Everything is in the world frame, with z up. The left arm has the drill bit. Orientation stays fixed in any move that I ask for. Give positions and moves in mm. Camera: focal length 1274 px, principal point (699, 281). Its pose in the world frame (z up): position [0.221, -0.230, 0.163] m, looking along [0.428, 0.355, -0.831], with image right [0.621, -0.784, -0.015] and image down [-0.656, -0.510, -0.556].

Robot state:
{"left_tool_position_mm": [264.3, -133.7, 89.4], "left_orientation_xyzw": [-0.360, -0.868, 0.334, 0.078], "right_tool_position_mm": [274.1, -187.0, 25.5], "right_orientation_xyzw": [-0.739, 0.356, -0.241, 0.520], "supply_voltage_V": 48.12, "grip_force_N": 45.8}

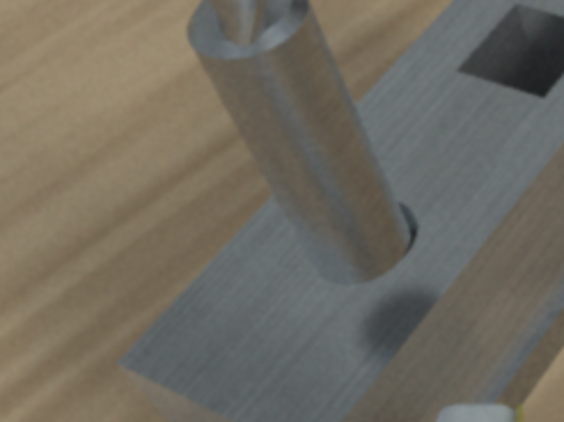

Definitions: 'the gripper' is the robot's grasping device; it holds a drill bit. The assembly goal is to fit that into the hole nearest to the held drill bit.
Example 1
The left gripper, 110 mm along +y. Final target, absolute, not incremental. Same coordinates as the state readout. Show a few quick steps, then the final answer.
Now at [264.3, -133.7, 89.4]
Move by [0.0, 110.0, 0.0]
x: 264.3 + 0.0 = 264.3
y: -133.7 + 110.0 = -23.7
z: 89.4 + 0.0 = 89.4
=> [264.3, -23.7, 89.4]
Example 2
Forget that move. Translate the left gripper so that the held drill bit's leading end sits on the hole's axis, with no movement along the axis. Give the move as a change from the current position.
[4.7, 8.0, -1.0]
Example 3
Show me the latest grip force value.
45.8 N
